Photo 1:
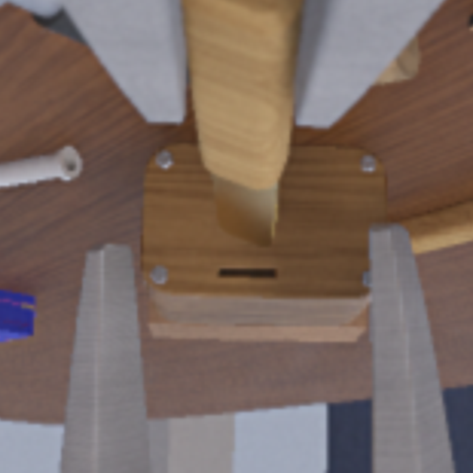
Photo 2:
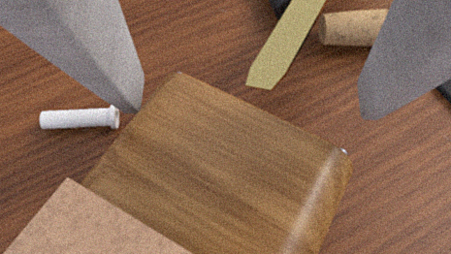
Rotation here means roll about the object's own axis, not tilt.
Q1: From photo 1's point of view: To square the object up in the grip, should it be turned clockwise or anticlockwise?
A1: Anticlockwise
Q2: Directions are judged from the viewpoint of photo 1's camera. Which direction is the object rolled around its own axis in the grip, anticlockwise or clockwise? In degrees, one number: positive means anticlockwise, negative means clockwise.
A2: -21
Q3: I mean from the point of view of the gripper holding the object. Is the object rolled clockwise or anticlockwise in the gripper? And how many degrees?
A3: Clockwise, 21°
